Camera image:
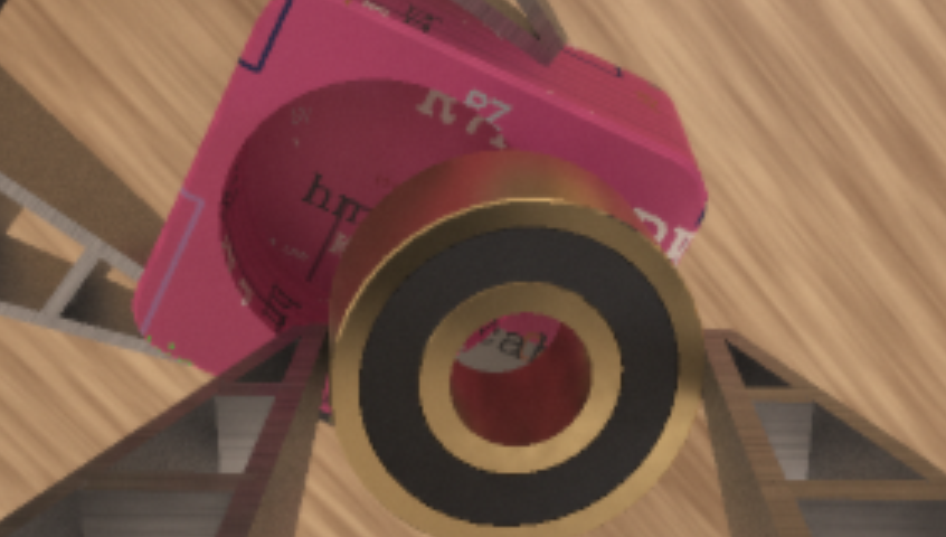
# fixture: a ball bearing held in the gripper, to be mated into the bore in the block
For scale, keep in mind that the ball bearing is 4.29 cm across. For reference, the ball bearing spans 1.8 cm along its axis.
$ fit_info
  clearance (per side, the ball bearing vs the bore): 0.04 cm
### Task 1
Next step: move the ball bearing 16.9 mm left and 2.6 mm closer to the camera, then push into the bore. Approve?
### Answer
Not yet. Tilt the ball bearing's back end 8 degrees left and 6 degrees farther from the camera, pivoting on its leading end. Then make that move, and push it straight in.
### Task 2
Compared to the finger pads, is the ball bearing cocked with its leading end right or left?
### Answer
left
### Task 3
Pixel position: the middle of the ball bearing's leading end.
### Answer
(499, 312)
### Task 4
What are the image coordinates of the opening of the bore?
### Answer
(379, 230)
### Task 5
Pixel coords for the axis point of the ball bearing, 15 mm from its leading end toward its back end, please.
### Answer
(517, 369)
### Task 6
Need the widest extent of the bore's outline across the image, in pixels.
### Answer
320 px
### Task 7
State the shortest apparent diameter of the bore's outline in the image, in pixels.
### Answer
290 px
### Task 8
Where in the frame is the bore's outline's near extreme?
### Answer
(395, 80)
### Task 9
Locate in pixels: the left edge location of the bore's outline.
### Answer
(219, 211)
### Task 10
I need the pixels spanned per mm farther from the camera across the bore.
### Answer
6.7
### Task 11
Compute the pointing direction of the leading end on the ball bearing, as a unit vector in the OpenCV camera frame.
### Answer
[-0.13, -0.19, 0.97]
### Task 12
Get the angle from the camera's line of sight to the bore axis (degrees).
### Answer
27 degrees
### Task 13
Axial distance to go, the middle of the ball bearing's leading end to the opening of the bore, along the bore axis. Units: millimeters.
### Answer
13.4 mm
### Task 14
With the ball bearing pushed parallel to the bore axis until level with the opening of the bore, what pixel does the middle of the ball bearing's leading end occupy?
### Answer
(499, 262)
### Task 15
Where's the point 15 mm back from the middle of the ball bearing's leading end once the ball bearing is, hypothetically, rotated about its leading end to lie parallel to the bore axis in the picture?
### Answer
(497, 379)
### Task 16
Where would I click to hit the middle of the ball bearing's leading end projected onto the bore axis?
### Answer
(367, 278)
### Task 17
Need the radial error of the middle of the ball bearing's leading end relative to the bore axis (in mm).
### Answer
17.1 mm
